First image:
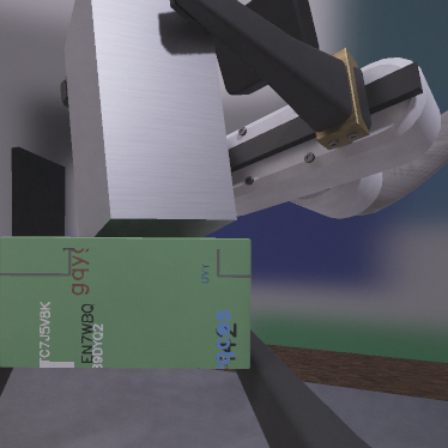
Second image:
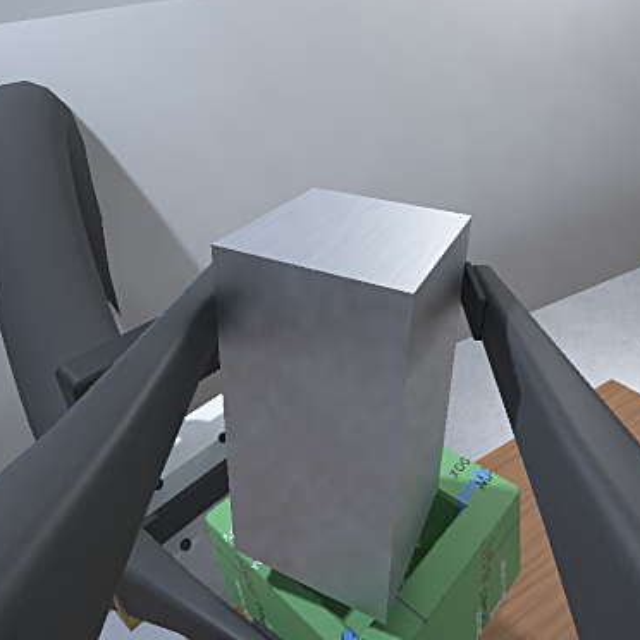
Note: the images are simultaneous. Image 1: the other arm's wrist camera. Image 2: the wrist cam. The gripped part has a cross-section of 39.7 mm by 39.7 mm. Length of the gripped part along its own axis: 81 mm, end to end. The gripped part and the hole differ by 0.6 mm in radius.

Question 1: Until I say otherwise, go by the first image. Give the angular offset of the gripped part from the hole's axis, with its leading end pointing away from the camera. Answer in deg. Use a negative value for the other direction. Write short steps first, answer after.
Leading end at [150, 237]
50 mm back along its center line: [136, 97]
If it were straight, that would be at [152, 87]
The difference has a component of 8.2 px away from the camera
At about 1.53 px/mm, that's 8.2 / 1.53 = 5.4 mm
Its tail end leans asin(5.4 / 50) = 6° that way, so its leading end points towards the camera
Answer: -6
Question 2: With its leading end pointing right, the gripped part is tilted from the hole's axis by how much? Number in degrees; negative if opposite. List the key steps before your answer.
Leading end at [150, 237]
50 mm back along its center line: [136, 97]
If it were straight, that would be at [152, 87]
The difference has a component of 15.3 px left
At about 2.93 px/mm, that's 15.3 / 2.93 = 5.2 mm
Its tail end leans asin(5.2 / 50) = 6° that way, so its leading end points right
Answer: 6
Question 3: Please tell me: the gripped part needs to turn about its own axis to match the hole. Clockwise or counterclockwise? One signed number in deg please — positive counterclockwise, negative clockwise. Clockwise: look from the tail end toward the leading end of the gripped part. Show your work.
Across its leading end, its midline runs from [93, 237] to [203, 237]
Matched to the hole, that would run from [91, 242] to [210, 232]
So it's rolled about 19° counterclockwise
Answer: -19
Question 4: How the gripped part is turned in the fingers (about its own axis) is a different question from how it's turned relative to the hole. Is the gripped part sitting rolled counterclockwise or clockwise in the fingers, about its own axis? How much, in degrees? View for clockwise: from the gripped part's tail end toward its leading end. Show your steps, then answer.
Across its leading end, its midline runs from [93, 237] to [203, 237]
Square in the fingers, that would run from [105, 230] to [187, 243]
So it's rolled about 24° clockwise
Answer: 24° clockwise
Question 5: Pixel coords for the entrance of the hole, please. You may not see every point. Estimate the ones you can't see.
[138, 251]
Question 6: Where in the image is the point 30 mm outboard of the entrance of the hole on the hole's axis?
[139, 161]
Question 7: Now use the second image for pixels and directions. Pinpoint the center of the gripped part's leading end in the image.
[343, 516]
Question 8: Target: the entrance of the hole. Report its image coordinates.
[355, 518]
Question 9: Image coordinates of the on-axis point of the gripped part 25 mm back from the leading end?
[345, 442]
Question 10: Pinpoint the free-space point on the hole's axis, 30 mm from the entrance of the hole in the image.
[341, 431]
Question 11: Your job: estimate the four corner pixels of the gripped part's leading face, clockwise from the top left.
[313, 440], [438, 487], [385, 624], [233, 549]
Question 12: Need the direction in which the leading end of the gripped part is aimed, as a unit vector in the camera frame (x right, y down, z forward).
[-0.04, 0.93, 0.38]
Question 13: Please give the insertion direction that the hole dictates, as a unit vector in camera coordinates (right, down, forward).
[0.11, 0.92, 0.37]
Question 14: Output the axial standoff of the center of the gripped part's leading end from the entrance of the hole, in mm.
4.7
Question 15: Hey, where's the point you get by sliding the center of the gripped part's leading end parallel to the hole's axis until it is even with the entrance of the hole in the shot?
[345, 529]
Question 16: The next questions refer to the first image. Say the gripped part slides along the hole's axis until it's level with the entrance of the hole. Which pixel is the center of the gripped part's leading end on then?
[150, 251]
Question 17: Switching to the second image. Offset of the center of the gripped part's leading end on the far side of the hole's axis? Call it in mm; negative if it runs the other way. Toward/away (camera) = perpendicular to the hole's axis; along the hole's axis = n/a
-2.4
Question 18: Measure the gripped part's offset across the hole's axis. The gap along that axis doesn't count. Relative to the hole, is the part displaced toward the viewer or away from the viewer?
Toward the viewer
